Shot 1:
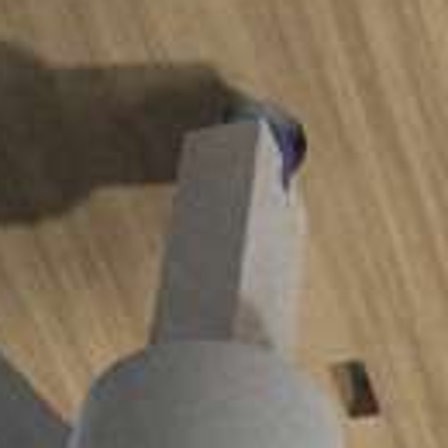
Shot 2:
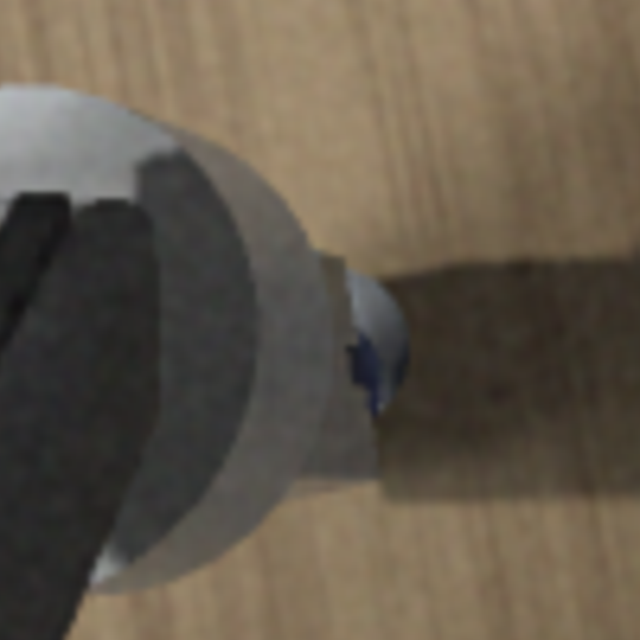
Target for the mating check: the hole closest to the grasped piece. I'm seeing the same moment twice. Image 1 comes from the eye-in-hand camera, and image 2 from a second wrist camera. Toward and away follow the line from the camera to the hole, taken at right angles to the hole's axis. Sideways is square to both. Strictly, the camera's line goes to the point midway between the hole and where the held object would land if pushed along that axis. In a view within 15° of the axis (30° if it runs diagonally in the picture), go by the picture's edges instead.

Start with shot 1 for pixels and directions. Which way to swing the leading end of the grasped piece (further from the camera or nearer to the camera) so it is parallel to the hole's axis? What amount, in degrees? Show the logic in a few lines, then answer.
If it were straight, the grasped piece would be seen about 32° from end-on
It's seen about 36° from end-on
Its back end leans 36 - 32 = 4° further from the camera, so its leading end points nearer to the camera
Answer: 4° further

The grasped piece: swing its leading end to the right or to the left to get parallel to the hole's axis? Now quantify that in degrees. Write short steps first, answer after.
Leading end at [252, 140]
30 mm back along its center line: [220, 366]
If it were straight, that would be at [173, 330]
The difference has a component of 58.1 px to the right
At about 13.29 px/mm, that's 58.1 / 13.29 = 4.4 mm
Its back end leans asin(4.4 / 30) = 8° that way, so its leading end points to the left
Answer: 8° right

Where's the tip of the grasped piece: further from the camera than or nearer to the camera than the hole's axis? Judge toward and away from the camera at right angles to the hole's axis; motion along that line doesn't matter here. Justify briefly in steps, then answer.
Leading end at [252, 140], hole at [259, 140]
Gap along the axis ≈ 2.9 mm
Pushed straight in, it lands at [258, 125]
Its miss has a component of 14.0 px nearer to the camera
Scale that way ≈ 9.51 px/mm
Offset = 14.0 / 9.51 = 1.5 mm
Answer: nearer

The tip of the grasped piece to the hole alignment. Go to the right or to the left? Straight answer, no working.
right
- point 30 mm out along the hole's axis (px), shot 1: [183, 326]
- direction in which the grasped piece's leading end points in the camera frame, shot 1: [-0.07, -0.66, 0.75]
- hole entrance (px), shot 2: [329, 349]
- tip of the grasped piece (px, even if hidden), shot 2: [319, 385]
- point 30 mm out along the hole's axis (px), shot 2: [237, 403]
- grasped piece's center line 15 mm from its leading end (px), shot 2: [244, 374]
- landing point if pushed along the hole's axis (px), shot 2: [327, 380]

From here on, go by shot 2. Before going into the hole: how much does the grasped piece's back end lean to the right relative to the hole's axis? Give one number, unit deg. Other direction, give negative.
-6

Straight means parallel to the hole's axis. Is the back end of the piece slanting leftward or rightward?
It slants leftward.
